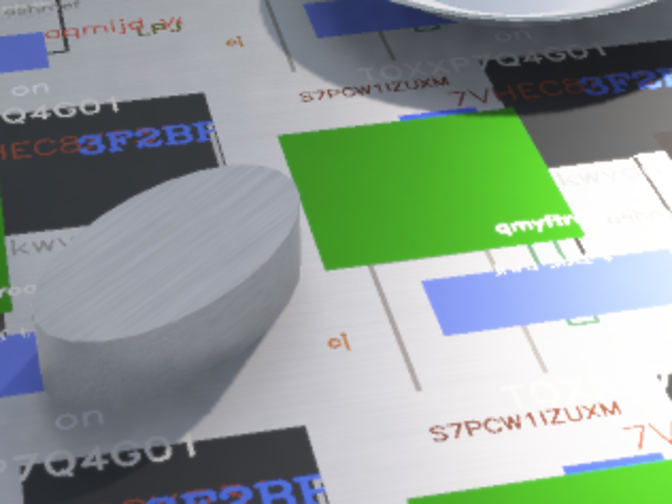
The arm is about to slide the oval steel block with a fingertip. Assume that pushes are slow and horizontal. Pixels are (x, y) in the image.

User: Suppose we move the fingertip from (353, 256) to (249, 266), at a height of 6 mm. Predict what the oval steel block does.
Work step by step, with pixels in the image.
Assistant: In the image, it goes mostly left.
The center of mass is at (173, 281). Projected to the push's height, it's at (174, 300).
The push's line passes above the center of mass.
Pushing left, above the center of mass, turns it counterclockwise.
Answer: It slides, and turns counterclockwise by about 10° (seen from above).
